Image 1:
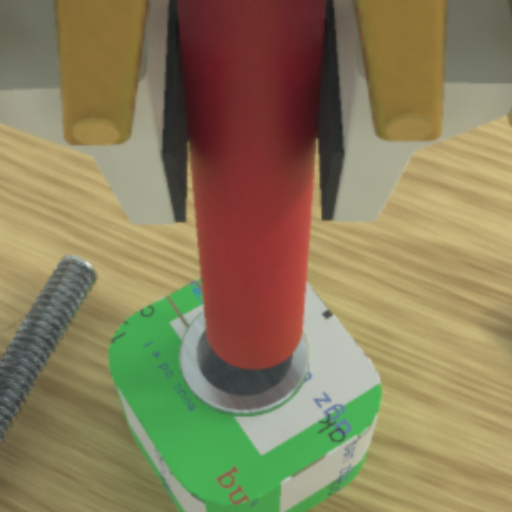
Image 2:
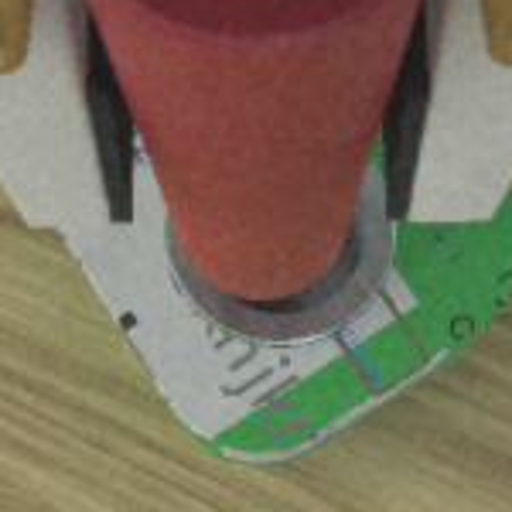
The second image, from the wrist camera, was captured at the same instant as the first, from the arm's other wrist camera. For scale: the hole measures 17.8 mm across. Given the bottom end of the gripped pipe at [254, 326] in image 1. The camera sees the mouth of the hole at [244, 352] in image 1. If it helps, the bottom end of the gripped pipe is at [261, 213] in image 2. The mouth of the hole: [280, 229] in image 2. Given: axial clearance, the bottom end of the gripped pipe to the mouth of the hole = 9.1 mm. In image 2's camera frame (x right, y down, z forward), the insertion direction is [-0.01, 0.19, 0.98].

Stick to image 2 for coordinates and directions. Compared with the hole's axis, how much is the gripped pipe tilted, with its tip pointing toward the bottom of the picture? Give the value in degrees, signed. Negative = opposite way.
-2

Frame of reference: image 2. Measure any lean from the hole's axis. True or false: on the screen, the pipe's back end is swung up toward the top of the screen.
False

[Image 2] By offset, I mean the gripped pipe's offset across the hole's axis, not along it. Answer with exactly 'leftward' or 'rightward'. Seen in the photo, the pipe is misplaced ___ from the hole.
leftward

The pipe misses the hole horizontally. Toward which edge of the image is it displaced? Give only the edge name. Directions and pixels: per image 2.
left
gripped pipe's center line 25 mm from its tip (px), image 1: [253, 240]
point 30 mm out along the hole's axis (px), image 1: [241, 262]
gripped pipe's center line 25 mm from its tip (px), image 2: [260, 165]
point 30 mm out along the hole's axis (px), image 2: [283, 161]
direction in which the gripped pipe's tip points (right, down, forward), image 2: [0.00, 0.15, 0.99]
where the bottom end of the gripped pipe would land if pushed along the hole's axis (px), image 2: [262, 231]
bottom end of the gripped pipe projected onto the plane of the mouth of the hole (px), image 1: [254, 351]
